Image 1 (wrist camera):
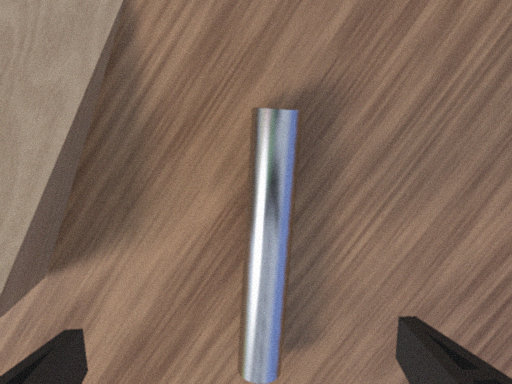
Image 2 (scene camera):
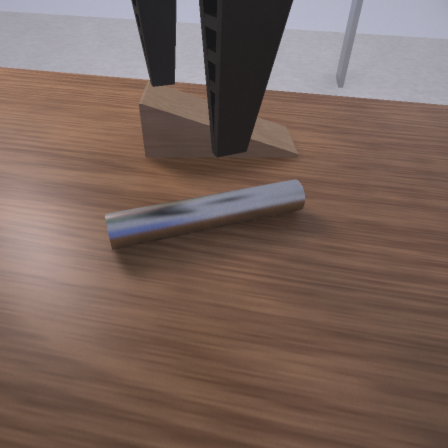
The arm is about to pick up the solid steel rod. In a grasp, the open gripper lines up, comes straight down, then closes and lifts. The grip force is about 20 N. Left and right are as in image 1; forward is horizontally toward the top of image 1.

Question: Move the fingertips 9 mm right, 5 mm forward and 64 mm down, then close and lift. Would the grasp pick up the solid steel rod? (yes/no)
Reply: yes

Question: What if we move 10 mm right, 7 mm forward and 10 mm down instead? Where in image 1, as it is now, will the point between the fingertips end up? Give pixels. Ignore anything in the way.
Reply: (276, 303)

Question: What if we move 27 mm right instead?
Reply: (339, 341)

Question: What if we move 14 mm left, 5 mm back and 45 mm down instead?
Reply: (207, 286)
